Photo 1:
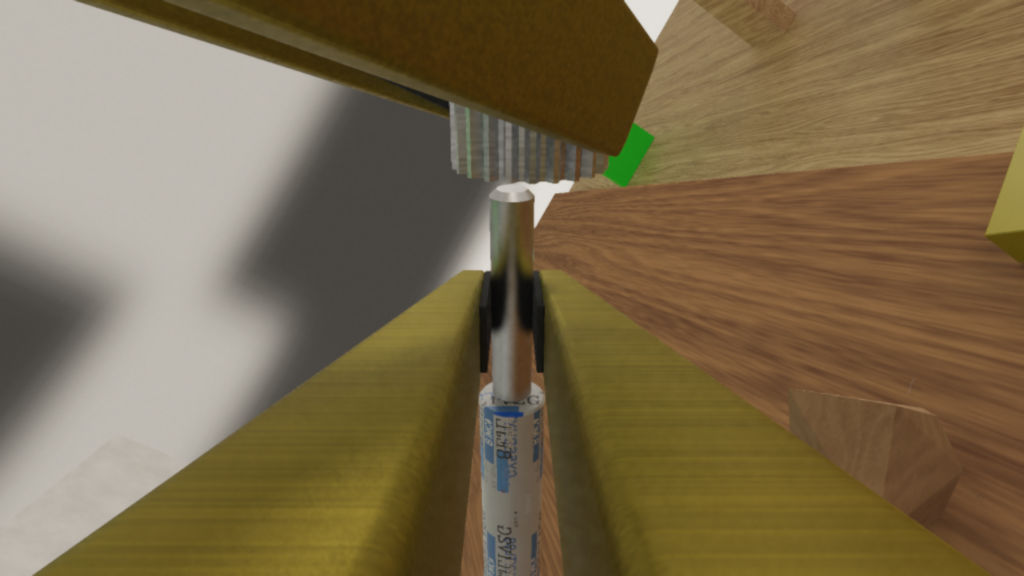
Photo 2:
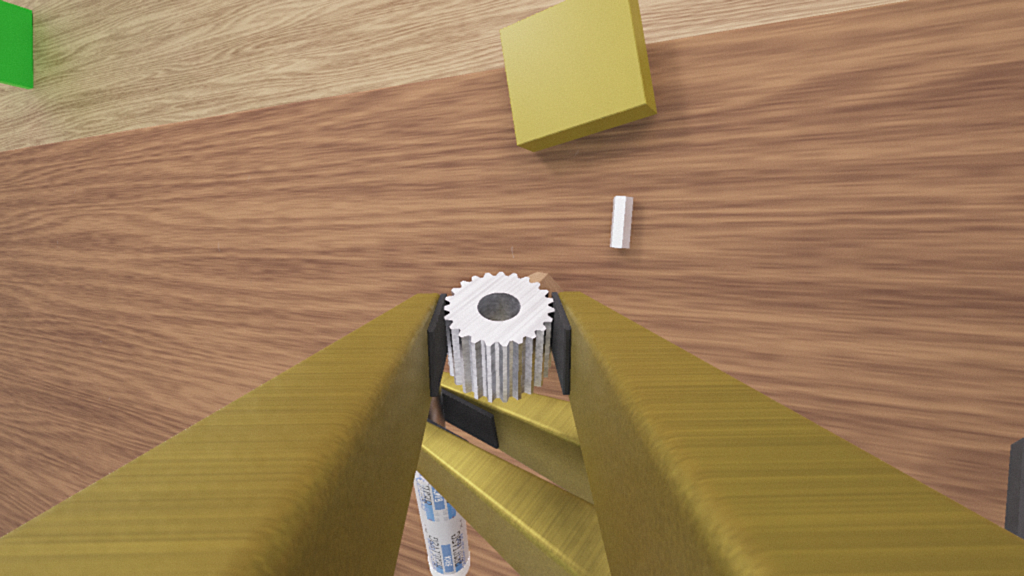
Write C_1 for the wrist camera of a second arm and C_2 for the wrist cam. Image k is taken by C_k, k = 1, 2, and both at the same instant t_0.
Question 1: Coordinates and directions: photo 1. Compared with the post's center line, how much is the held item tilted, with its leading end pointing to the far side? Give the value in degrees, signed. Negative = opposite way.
0
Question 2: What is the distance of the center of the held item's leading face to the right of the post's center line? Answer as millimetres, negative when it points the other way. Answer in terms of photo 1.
3
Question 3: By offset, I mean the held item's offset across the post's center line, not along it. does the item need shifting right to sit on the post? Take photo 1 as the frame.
no
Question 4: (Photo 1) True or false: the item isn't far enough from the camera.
True
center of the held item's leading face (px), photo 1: (529, 165)
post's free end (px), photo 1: (512, 188)
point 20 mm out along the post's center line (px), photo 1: (512, 97)
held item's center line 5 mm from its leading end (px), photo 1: (530, 136)
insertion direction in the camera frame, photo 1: [0.00, 0.91, 0.42]
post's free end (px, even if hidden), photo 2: (419, 353)
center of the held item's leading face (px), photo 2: (499, 362)
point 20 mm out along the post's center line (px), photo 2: (411, 302)
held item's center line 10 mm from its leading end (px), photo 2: (499, 335)
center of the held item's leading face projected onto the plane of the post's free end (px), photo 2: (500, 390)
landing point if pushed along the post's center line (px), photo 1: (528, 228)
